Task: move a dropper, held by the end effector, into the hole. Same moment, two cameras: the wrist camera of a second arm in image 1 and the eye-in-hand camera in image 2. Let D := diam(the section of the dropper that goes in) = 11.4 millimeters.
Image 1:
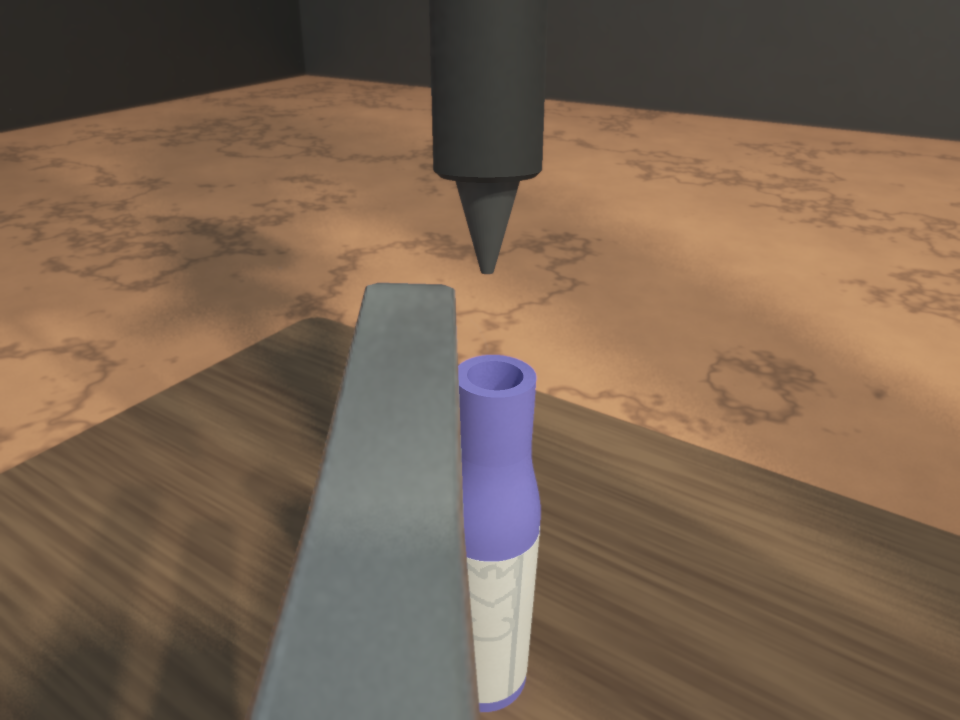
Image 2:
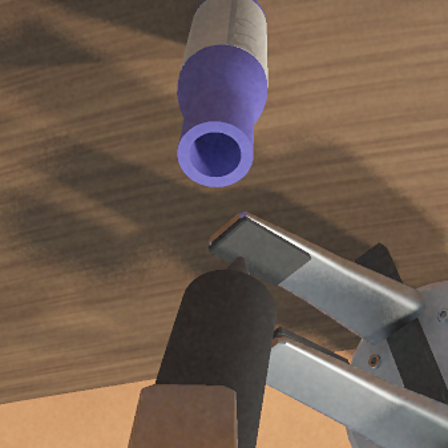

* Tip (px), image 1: [487, 272]
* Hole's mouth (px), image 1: [495, 375]
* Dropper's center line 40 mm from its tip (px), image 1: [488, 21]
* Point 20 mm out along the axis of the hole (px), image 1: [498, 288]
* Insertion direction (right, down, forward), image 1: [-0.02, 0.87, 0.50]
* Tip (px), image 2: [240, 261]
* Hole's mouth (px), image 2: [215, 154]
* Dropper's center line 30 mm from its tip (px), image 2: [219, 349]
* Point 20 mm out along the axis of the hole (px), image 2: [210, 199]
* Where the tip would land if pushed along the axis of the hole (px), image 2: [243, 192]
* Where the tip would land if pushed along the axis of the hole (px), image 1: [482, 405]
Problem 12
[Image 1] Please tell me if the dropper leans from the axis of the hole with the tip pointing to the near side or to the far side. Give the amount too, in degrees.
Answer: Near side, 7°
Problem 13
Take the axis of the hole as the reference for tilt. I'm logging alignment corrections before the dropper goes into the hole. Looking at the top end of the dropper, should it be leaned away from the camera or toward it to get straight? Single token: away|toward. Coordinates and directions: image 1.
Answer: toward
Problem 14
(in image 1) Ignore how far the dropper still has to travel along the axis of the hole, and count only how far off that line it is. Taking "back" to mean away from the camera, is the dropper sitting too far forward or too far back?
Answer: too far forward
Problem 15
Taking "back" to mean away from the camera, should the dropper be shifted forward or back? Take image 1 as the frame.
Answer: back
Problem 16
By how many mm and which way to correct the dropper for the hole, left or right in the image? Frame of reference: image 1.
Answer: 2.3 mm right
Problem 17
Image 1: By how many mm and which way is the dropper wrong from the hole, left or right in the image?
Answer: 2.3 mm left
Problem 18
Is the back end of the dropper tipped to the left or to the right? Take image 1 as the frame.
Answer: left
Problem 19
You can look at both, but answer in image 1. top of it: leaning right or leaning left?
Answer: left
